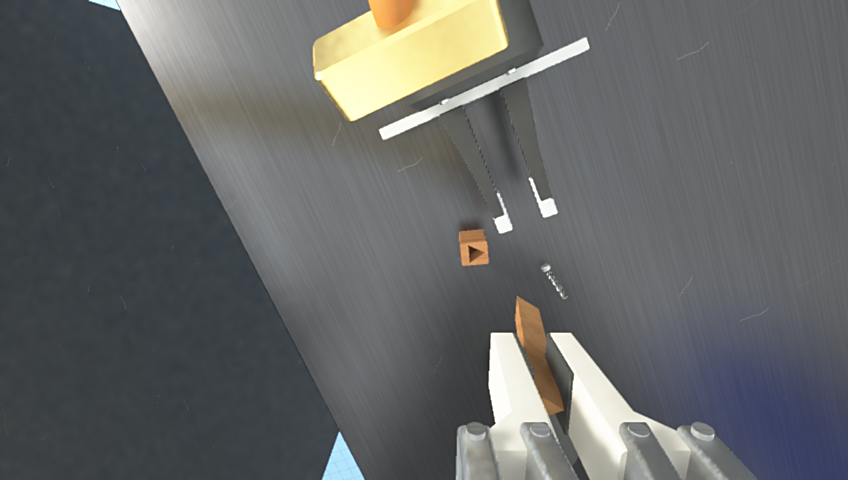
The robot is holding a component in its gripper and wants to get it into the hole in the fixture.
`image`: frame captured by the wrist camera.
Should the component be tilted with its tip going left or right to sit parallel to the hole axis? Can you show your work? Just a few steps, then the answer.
Tip at [523, 308]
50 mm back along its center line: [535, 371]
If it were straight, that would be at [546, 370]
The difference has a component of 11.2 px left
At about 2.94 px/mm, that's 11.2 / 2.94 = 3.8 mm
Its back end leans asin(3.8 / 50) = 4° that way, so its tip points right
Final answer: Left
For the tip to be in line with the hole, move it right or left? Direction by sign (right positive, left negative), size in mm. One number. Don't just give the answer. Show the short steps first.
Tip at [523, 308], hole at [474, 253]
Gap along the axis ≈ 81.9 mm
Pushed straight in, it lands at [503, 252]
Its miss has a component of 28.4 px right
Scale that way ≈ 1.58 px/mm
Offset = 28.4 / 1.58 = 18.0 mm
Final answer: -18.0
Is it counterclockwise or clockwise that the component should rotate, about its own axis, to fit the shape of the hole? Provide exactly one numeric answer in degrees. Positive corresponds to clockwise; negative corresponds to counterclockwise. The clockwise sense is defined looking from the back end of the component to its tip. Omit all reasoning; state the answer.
-7
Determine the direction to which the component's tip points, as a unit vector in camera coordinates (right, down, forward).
[0.15, -0.28, 0.95]
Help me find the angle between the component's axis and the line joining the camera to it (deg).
26
